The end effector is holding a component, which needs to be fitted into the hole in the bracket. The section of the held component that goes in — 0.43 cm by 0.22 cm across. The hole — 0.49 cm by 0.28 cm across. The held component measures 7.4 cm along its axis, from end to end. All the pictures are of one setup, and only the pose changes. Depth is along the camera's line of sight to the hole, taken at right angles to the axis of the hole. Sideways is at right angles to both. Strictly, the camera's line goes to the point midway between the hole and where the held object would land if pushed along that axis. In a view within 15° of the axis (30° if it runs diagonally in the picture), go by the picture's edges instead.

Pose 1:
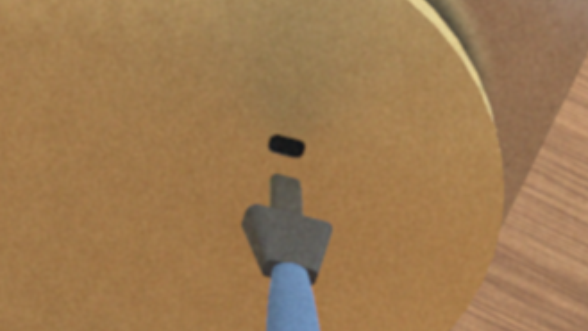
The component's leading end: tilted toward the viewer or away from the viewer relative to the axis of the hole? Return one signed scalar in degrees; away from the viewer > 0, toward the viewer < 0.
-0.8
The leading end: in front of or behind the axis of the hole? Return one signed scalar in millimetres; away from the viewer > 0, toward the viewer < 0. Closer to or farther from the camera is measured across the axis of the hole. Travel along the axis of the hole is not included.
1
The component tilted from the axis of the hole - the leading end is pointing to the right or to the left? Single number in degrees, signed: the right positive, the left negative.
-3.6
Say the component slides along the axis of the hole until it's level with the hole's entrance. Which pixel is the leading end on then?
[286, 155]
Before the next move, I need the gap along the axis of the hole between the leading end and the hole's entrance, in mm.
7

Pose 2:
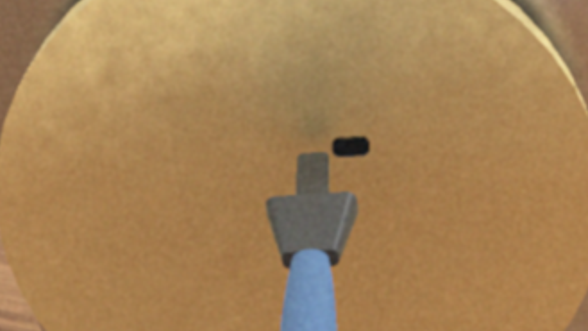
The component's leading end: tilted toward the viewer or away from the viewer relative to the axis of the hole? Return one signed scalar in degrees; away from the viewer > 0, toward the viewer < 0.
-8.0
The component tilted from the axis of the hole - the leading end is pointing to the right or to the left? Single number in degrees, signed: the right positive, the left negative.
-0.6
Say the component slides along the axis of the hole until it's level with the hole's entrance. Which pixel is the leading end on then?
[313, 146]
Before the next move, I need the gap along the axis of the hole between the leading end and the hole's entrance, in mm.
3

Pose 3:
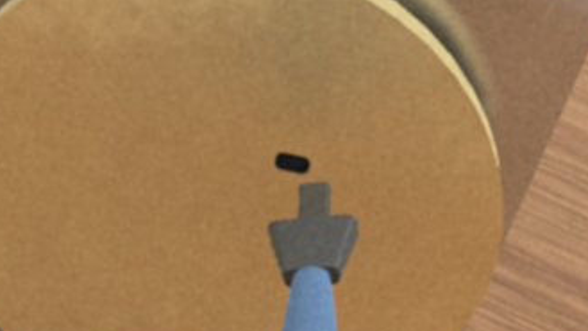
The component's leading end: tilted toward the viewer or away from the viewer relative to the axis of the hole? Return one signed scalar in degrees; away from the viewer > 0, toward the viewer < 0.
-0.1
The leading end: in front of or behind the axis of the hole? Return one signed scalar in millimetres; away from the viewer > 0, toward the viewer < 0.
-3
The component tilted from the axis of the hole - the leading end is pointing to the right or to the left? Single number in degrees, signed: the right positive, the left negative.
-0.9
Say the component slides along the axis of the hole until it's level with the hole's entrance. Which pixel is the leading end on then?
[317, 145]
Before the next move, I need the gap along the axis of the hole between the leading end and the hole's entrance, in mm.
11

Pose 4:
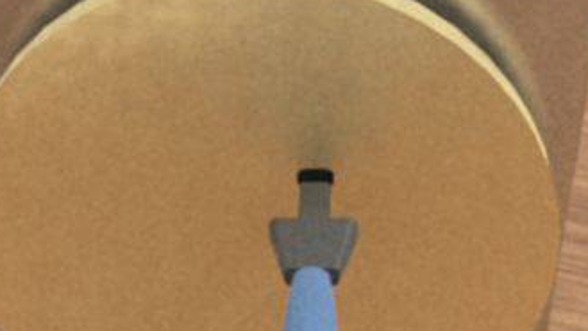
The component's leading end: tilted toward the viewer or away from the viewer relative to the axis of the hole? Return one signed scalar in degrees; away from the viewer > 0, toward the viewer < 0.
0.0
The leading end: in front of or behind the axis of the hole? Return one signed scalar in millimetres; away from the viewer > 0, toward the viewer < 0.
0
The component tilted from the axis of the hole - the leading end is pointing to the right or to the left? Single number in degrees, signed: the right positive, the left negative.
0.0
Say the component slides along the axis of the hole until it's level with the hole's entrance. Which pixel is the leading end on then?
[315, 178]
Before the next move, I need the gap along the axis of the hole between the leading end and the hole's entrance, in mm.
3

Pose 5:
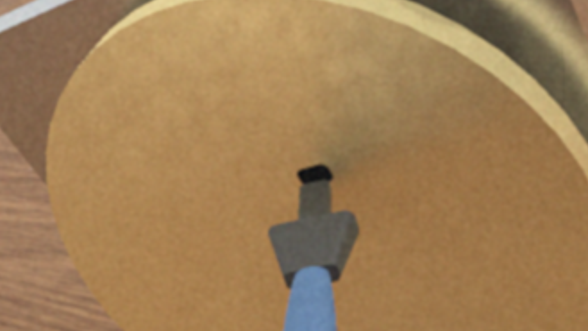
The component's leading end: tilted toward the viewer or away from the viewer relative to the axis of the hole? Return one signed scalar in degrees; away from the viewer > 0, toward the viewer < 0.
11.6
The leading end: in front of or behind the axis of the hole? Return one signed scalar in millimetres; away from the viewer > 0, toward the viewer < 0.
1
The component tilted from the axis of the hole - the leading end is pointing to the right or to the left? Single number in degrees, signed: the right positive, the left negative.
-12.8
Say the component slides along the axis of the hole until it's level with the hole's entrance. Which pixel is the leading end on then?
[318, 181]
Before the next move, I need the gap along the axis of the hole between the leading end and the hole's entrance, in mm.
2

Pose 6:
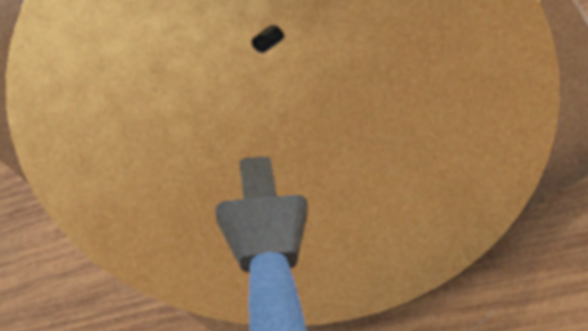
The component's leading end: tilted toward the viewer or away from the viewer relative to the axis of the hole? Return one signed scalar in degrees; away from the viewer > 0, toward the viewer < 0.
-0.8
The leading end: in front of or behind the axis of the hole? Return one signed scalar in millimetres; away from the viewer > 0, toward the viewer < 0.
3
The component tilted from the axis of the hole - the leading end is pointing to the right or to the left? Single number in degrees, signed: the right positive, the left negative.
-5.0
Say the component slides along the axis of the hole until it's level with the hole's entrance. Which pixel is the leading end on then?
[256, 57]
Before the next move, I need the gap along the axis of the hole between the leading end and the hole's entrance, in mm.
27

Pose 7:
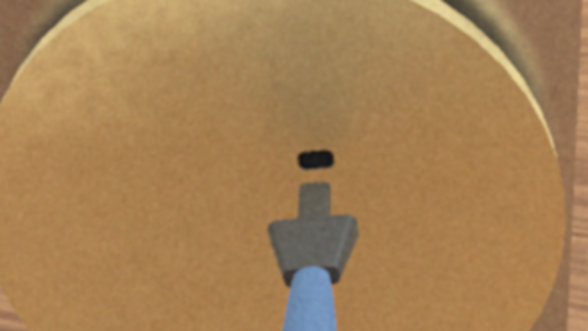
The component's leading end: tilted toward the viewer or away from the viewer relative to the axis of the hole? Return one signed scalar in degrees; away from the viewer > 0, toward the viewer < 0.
0.0
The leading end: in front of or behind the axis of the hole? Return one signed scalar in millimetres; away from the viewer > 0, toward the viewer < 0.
0
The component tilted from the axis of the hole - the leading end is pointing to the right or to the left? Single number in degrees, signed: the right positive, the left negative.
0.0
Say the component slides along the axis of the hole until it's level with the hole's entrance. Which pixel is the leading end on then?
[316, 161]
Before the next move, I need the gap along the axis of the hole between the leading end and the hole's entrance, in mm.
7
